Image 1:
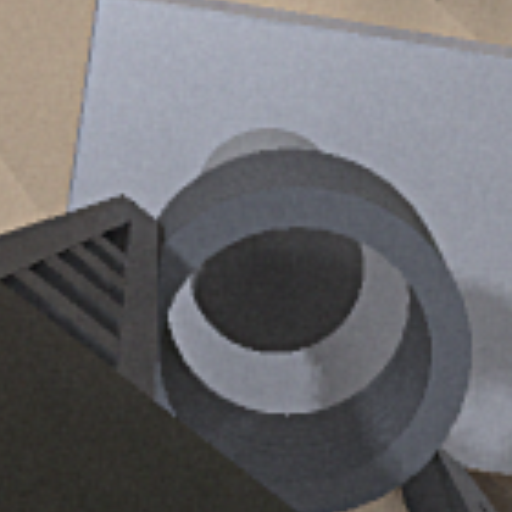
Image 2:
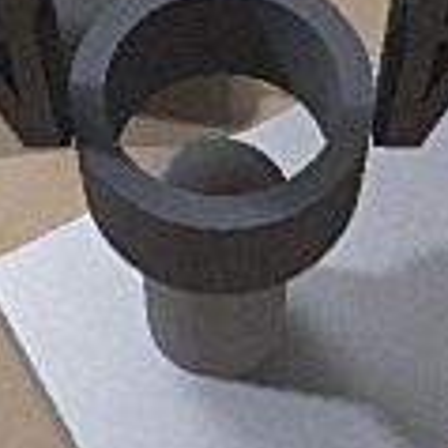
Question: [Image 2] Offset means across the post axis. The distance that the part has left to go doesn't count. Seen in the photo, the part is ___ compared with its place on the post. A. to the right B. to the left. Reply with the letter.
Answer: A

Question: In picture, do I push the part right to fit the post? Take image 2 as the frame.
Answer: No
